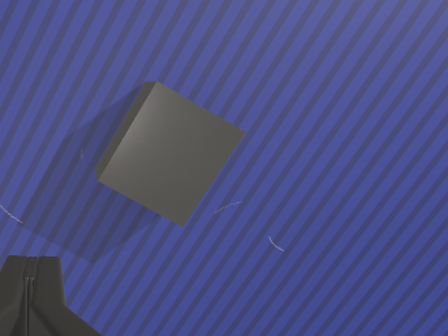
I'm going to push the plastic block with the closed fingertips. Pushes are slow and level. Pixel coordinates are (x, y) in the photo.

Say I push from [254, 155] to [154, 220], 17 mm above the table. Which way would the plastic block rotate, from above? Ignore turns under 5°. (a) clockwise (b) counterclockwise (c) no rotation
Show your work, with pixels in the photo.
In the photo, it goes mostly left.
The center of mass is at [163, 152].
The push's line passes below the center of mass.
Pushing left, below the center of mass, turns it clockwise.
Answer: a
